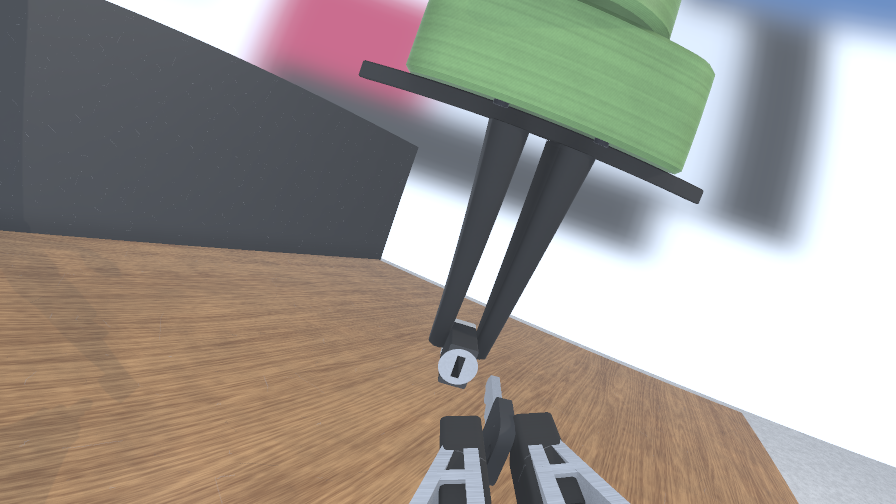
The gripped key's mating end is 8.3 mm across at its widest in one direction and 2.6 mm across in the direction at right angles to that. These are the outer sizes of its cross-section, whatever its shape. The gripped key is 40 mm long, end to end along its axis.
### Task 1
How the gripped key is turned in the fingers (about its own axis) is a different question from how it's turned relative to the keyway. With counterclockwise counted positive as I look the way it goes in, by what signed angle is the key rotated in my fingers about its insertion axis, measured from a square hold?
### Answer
-16°
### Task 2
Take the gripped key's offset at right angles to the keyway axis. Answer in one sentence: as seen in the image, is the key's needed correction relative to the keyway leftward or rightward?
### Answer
Its needed correction is leftward.
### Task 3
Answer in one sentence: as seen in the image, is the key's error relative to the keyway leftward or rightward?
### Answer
Its error is rightward.
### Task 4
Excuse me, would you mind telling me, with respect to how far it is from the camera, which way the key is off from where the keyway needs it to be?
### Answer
Too near the camera
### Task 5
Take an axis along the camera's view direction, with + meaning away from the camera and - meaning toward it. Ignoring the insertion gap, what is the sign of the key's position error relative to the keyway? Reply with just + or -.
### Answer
-
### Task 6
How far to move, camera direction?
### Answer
4.7 mm away from the camera.
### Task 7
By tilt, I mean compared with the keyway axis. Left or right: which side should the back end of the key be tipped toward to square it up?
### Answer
Right
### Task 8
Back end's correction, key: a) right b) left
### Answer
a
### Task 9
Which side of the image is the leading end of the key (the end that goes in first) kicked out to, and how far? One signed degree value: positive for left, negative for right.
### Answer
-2°
